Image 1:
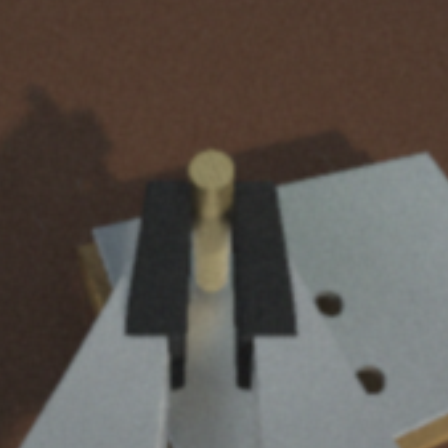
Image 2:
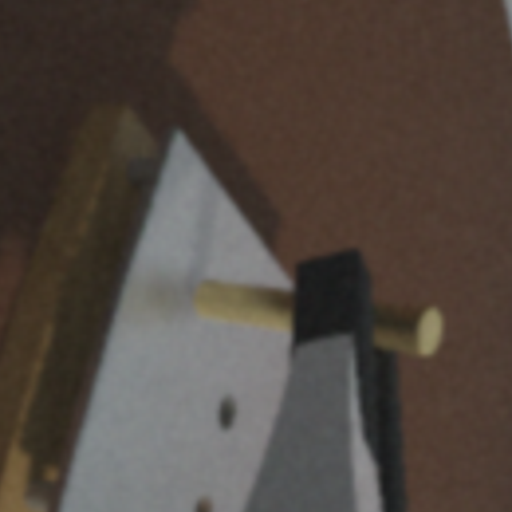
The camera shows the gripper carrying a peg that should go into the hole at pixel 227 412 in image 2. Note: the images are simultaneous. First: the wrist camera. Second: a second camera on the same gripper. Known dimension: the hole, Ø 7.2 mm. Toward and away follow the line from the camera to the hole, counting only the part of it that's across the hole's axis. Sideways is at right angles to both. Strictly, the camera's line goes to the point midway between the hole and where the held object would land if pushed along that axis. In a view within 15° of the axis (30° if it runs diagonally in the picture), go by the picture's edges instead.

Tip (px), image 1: [211, 276]
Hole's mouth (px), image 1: [328, 303]
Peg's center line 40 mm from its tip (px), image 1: [211, 182]
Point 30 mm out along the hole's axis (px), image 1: [371, 220]
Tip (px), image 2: [207, 298]
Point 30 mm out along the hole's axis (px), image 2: [375, 430]
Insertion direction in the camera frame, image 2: [-0.96, -0.07, 0.29]
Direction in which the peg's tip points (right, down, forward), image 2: [-0.86, -0.12, 0.50]
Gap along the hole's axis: 3 mm
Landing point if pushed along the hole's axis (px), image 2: [193, 297]
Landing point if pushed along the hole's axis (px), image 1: [209, 283]

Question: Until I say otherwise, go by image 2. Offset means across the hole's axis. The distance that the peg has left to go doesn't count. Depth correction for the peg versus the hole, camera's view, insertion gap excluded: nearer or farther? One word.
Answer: farther

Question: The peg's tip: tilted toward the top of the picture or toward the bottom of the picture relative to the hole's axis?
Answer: Up

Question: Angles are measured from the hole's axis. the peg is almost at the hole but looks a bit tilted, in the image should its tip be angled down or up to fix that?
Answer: its tip should be angled down.

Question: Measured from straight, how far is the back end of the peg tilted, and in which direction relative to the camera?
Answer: 13°, toward the camera

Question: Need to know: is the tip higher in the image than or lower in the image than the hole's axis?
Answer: Higher

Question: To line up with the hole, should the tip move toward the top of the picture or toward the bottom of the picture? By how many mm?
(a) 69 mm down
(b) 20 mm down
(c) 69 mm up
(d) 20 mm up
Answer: b

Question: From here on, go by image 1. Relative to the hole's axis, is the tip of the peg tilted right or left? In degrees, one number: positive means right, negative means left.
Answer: 2
